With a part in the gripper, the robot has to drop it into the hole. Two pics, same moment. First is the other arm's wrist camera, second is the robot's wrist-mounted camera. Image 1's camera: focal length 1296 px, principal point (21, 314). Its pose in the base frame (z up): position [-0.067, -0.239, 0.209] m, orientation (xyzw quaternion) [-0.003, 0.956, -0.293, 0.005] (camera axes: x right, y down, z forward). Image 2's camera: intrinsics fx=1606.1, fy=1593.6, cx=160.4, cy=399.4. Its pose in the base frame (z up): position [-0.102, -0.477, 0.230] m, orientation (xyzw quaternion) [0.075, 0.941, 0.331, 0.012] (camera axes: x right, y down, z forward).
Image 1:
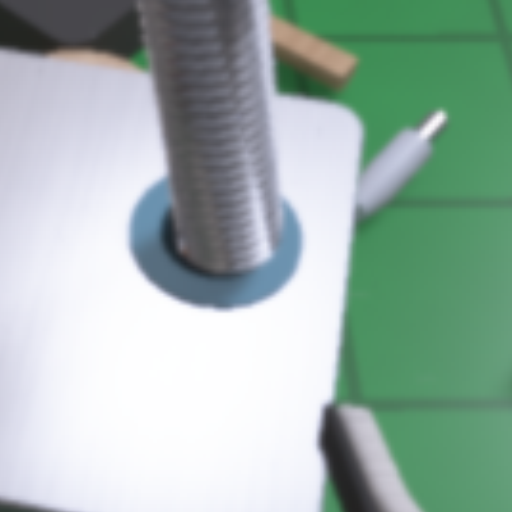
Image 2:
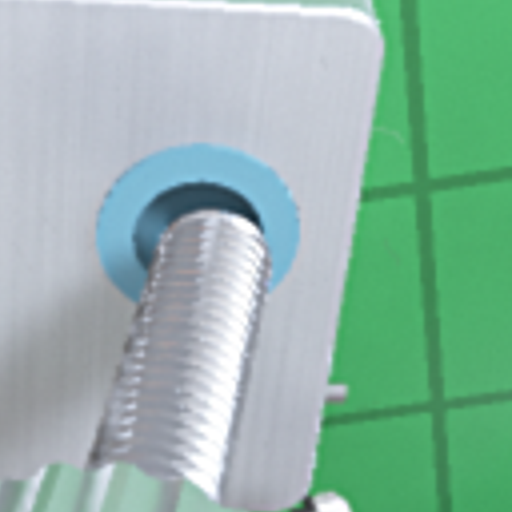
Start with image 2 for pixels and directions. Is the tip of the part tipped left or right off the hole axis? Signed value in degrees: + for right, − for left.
11
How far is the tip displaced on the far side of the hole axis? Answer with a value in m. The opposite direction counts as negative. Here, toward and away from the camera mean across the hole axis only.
0.0020
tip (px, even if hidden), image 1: (230, 234)
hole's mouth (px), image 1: (215, 233)
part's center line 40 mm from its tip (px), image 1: (207, 36)
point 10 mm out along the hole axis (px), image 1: (223, 191)
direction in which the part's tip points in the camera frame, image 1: [0.20, 0.58, 0.79]
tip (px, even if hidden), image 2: (214, 259)
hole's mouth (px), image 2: (198, 237)
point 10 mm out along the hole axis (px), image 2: (201, 280)
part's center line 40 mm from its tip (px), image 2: (163, 450)
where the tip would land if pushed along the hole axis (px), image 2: (213, 248)
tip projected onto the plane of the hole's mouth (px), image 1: (228, 244)
